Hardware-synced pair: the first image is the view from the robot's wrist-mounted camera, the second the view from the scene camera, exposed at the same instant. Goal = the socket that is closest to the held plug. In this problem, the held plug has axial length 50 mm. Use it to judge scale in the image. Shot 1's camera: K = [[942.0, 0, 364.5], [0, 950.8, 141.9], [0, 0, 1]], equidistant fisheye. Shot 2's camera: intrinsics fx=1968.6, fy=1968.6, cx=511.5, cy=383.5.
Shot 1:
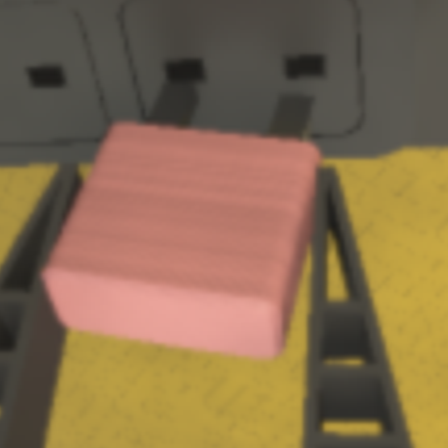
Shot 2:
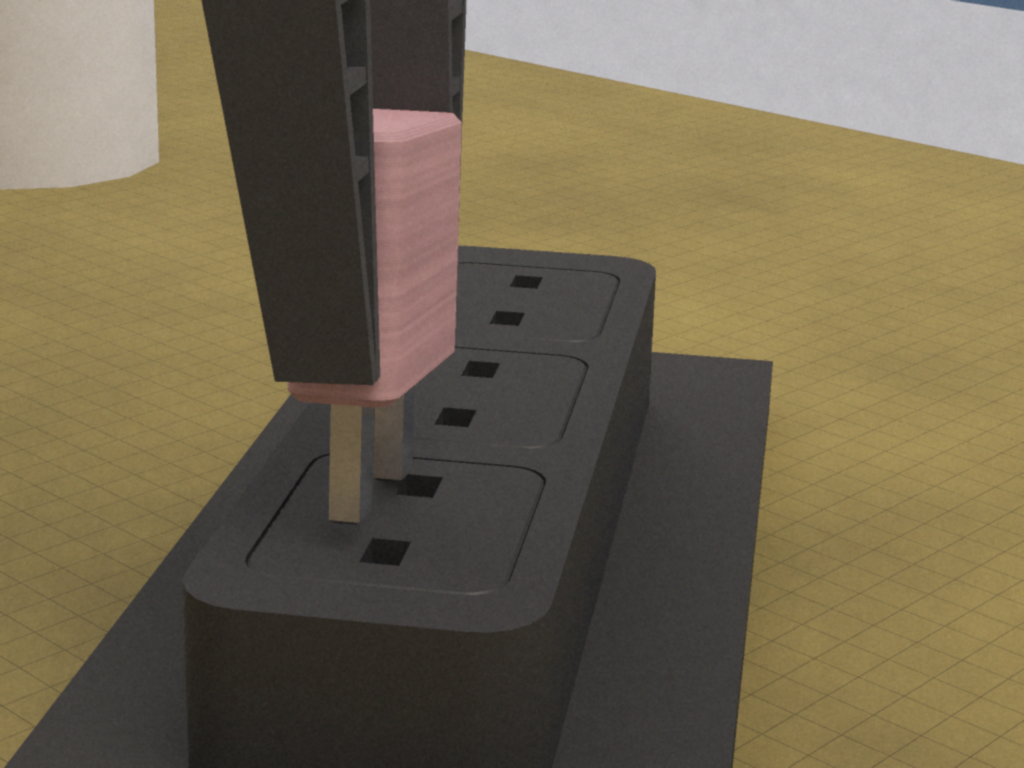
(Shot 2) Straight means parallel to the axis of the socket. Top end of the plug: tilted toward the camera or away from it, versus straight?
Away
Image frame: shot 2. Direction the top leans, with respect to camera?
Away from the camera.
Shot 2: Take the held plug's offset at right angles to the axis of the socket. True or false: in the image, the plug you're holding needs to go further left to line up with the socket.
False
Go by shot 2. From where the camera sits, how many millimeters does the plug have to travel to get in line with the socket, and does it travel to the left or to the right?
4.1 mm, to the right
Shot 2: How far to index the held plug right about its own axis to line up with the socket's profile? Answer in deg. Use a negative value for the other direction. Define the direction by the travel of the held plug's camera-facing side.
2
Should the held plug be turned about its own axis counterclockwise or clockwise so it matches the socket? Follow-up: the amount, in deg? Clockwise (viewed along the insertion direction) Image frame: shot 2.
Counterclockwise, 2 deg
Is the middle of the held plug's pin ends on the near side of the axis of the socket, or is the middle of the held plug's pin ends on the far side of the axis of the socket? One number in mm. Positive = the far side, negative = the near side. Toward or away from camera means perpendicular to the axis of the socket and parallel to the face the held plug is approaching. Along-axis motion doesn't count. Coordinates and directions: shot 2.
2.1
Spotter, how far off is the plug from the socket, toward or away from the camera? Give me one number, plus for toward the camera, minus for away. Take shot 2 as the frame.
-2.1 mm
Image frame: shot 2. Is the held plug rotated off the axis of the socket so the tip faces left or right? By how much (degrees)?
Left, 1 deg
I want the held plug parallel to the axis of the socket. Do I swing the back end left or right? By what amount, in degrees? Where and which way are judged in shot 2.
Left, 1 deg
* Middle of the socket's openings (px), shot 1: x=244, y=68
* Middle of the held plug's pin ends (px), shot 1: x=239, y=95
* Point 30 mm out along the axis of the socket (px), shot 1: x=225, y=189
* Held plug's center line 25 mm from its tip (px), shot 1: x=203, y=196
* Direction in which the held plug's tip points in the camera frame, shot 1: [0.15, -0.68, 0.71]
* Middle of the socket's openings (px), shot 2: x=403, y=517
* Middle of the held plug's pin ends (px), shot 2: x=372, y=496
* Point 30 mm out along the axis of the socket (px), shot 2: x=405, y=303
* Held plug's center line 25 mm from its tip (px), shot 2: x=376, y=312
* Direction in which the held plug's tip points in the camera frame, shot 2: [-0.04, 0.98, 0.21]
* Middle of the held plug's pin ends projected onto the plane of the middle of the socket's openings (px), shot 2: x=372, y=511
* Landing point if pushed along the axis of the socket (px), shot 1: x=240, y=88
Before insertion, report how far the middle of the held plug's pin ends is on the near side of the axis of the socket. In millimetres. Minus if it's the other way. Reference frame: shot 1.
-4.6
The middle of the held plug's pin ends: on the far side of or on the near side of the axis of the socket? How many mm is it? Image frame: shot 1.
Far side, 4.6 mm
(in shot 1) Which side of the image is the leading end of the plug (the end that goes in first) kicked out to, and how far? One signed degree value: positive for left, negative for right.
-8°
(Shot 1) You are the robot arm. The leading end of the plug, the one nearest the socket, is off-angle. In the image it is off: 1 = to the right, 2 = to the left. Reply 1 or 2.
1
